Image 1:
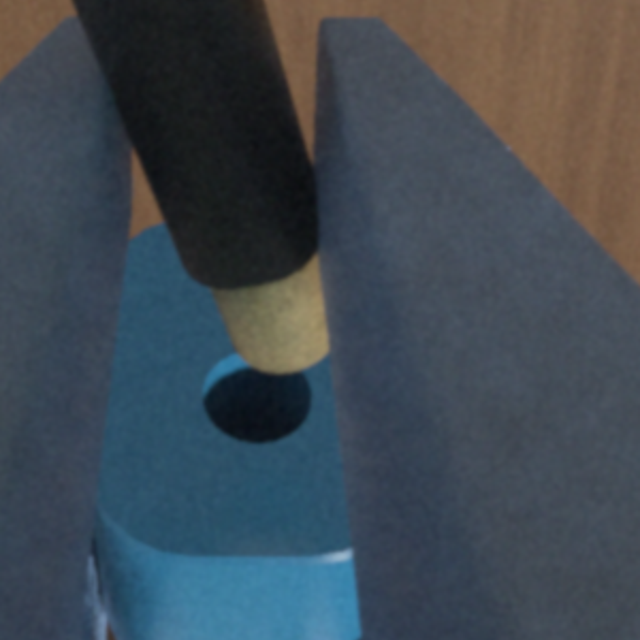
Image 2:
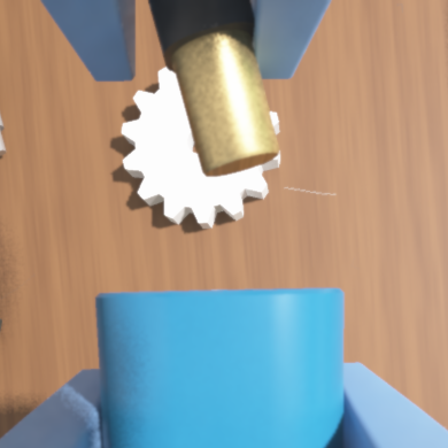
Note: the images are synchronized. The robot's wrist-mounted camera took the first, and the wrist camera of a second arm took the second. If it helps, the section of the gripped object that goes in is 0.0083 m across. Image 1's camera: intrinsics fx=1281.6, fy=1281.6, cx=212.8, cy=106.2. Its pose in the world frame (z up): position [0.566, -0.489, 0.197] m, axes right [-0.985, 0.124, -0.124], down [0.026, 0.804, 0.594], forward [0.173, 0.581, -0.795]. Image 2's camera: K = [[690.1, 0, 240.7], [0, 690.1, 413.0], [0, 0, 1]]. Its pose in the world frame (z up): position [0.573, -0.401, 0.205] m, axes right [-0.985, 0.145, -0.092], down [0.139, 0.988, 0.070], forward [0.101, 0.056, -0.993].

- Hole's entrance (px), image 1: [257, 395]
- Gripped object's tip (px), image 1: [287, 327]
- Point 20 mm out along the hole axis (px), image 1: [262, 230]
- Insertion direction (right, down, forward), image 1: [0.00, 0.73, 0.68]
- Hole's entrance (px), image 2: [226, 290]
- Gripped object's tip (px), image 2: [241, 165]
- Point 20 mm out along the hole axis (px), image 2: [221, 96]
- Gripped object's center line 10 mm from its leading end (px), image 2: [215, 64]
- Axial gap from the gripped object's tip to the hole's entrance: 12.6 mm
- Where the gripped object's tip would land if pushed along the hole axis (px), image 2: [244, 289]
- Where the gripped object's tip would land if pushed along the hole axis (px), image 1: [281, 424]
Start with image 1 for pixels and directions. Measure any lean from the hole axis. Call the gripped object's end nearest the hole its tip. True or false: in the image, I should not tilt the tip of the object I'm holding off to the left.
False
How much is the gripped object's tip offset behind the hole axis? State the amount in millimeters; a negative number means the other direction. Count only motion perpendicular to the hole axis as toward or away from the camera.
-2.6
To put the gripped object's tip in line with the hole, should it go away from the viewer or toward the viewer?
Away
